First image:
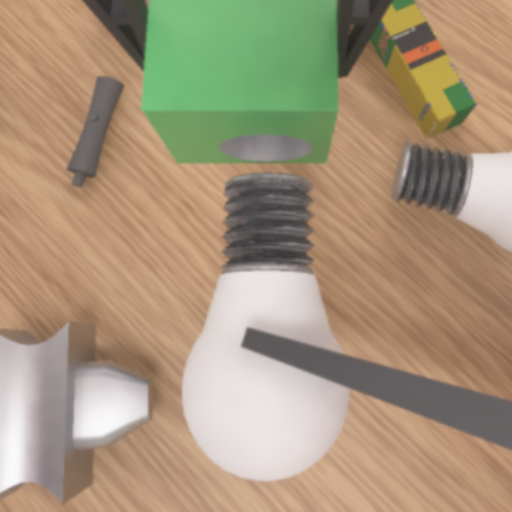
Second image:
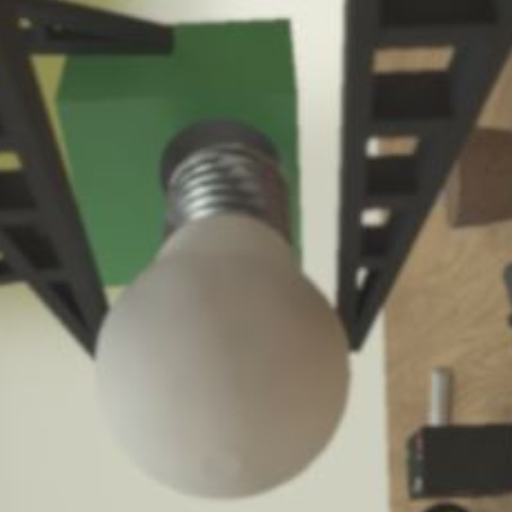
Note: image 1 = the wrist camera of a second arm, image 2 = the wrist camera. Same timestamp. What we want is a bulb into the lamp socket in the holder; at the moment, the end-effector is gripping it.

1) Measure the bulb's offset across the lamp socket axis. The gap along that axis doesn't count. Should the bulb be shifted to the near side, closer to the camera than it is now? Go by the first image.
Yes

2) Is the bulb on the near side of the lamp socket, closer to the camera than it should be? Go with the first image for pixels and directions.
No

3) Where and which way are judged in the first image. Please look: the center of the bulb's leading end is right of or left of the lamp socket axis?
right

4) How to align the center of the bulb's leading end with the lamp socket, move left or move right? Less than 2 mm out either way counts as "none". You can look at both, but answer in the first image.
none

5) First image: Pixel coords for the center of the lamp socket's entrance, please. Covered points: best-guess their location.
[265, 148]

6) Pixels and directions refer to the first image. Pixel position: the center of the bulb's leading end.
[268, 183]

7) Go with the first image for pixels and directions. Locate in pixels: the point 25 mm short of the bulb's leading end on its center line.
[267, 272]

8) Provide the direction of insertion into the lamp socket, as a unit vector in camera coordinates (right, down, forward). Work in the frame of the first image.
[0.00, -0.95, 0.30]

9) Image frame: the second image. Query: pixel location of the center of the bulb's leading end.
[230, 196]

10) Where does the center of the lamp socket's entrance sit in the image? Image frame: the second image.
[221, 175]

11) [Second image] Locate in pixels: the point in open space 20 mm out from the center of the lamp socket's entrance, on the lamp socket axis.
[220, 229]

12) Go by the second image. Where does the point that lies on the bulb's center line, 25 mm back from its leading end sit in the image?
[227, 269]

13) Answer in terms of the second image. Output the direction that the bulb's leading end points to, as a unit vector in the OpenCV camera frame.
[-0.03, -0.73, 0.69]

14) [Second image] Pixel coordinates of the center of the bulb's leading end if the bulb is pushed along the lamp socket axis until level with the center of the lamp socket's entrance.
[230, 171]

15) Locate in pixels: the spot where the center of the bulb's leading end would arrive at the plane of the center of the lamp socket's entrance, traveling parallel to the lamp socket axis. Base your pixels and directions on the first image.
[269, 150]
